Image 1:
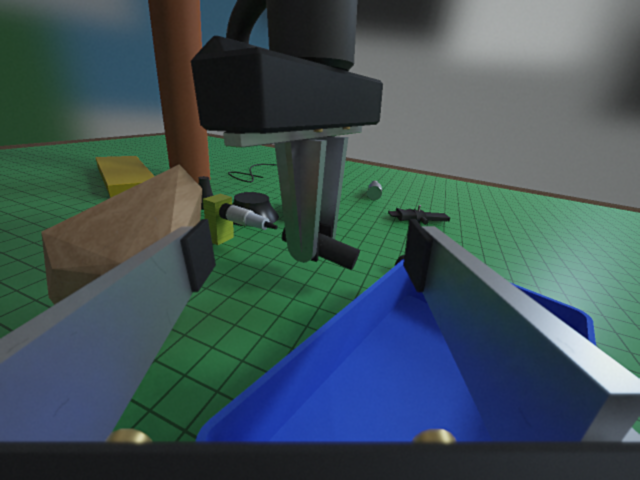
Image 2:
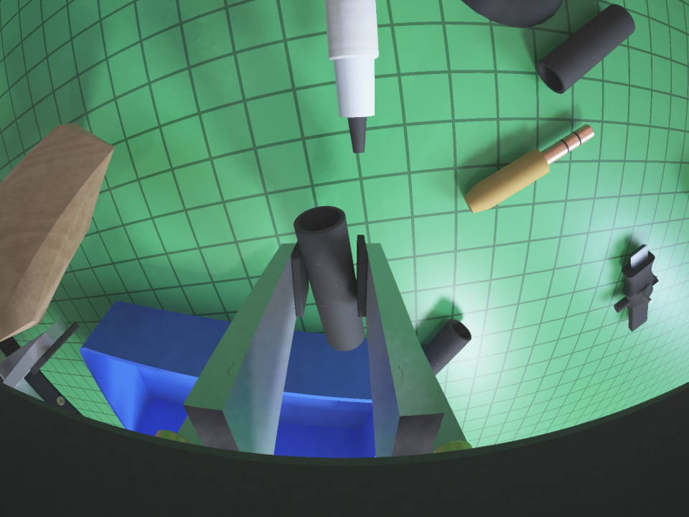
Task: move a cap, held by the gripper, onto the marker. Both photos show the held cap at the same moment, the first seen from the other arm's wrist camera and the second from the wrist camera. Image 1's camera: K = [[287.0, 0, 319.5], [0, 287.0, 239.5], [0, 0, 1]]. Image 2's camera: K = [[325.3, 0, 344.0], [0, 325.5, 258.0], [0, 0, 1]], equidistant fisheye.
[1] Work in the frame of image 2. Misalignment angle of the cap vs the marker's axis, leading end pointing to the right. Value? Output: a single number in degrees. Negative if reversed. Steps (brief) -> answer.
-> Leading end at [319, 218]
50 mm back along its center line: [344, 329]
If it were straight, that would be at [333, 343]
The difference has a component of 11.7 px to the right
At about 2.64 px/mm, that's 11.7 / 2.64 = 4.4 mm
Its back end leans asin(4.4 / 50) = 5° that way, so its leading end points to the left
Answer: -5
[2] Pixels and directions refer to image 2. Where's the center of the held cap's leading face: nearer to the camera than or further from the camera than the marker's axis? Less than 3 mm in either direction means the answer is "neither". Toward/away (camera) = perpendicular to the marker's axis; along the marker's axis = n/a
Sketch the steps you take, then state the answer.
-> Image 2: leading end at [319, 218], marker at [358, 152]
Image 1: leading end at [286, 231], marker at [276, 227]
Let g be the gap along the axis, d the offset away from image 2's camera, and s the offset to the right in image 2
s ≈ -12.7 mm
In image 2 it looks 18.4 mm out along the axis: 0.98 g - 0.21 d - 0.01 s = 18.4
In image 1 it looks 0.1 mm across the axis (down is positive): 0.89 d - 0.46 s = 0.1
Solving: g = 17.3 mm, d = -6.5 mm
Answer: nearer
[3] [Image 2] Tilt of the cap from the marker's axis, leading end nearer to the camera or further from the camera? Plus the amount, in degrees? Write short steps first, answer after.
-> Leading end at [319, 218]
50 mm back along its center line: [344, 329]
If it were straight, that would be at [333, 343]
The difference has a component of 12.2 px further from the camera
At about 1.82 px/mm, that's 12.2 / 1.82 = 6.7 mm
Its back end leans asin(6.7 / 50) = 8° that way, so its leading end points nearer to the camera
Answer: nearer, 8°
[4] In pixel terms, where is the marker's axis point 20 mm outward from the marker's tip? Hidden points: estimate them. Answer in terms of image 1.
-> [298, 234]
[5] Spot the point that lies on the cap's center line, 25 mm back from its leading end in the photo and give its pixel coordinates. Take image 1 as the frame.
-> [317, 244]
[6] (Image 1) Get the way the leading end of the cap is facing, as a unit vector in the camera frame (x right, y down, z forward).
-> [-0.90, -0.37, 0.24]
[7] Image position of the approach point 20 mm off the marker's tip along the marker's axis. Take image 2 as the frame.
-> [361, 215]
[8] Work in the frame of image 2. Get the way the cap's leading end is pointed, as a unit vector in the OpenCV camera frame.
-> [-0.14, -0.77, -0.62]
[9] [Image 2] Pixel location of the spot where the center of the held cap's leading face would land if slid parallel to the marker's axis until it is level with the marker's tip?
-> [313, 160]
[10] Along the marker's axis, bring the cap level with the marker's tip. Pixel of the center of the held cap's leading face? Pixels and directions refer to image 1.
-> [267, 224]
